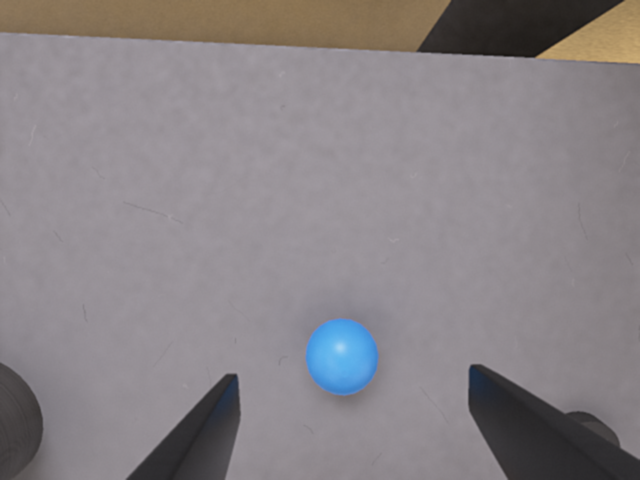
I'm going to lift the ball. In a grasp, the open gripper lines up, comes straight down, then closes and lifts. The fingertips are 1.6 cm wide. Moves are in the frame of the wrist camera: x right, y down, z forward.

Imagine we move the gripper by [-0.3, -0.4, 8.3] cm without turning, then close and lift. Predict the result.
It slips out as the fingers close.
